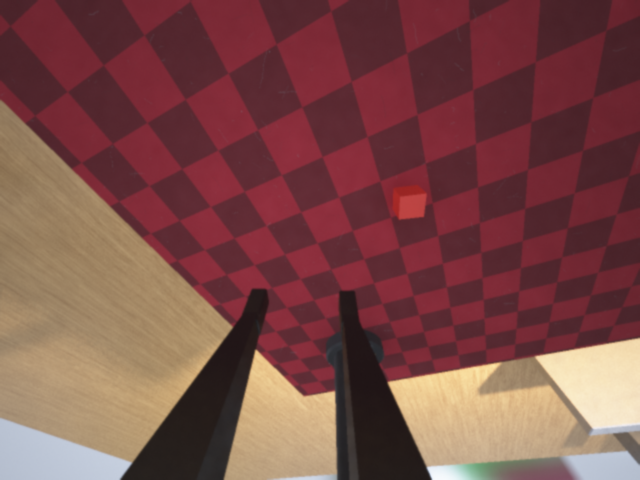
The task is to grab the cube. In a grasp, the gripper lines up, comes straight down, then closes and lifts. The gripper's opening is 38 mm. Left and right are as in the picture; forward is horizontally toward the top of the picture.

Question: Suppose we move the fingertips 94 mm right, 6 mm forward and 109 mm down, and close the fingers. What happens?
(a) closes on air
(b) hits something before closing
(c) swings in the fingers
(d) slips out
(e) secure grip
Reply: e
